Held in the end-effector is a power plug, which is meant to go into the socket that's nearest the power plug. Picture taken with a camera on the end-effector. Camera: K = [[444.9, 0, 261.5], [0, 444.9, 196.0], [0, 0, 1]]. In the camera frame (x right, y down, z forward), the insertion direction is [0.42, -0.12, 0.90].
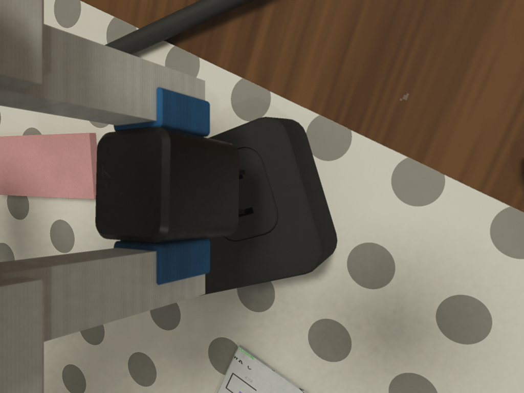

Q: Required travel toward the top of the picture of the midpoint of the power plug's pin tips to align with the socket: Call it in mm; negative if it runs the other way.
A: -1.2
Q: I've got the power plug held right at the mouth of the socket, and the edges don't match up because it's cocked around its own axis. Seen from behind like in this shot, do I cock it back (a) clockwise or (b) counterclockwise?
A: b
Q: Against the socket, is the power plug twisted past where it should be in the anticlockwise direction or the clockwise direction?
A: clockwise
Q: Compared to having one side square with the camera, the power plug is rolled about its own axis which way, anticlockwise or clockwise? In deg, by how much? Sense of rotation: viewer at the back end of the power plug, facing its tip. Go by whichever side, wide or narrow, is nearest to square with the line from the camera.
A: 3° anticlockwise
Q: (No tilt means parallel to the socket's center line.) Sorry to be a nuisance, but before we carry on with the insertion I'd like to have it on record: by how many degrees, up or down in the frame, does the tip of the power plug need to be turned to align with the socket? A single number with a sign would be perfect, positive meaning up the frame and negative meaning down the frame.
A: +10°
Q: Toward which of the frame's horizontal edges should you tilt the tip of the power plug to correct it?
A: Toward the top edge
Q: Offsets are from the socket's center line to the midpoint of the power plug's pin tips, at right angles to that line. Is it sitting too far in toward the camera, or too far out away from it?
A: Too far in toward the camera
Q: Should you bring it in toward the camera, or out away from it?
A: Out away from it
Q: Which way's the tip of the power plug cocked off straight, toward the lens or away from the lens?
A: Toward
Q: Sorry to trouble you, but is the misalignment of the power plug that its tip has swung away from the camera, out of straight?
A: No
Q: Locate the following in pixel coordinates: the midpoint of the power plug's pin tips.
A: (237, 192)
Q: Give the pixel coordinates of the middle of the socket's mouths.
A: (239, 195)
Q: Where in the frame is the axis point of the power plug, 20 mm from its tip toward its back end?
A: (199, 189)
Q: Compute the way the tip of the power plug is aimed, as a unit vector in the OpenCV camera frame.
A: [0.51, 0.03, 0.86]
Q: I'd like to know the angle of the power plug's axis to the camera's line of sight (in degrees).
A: 34
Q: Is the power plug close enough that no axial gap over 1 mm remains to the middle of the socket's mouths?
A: no
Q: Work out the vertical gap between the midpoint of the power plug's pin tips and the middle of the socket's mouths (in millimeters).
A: 8.1
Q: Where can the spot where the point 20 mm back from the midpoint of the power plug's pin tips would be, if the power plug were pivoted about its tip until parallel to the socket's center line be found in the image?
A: (204, 200)
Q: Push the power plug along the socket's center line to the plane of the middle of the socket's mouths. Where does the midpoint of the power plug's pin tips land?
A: (248, 189)
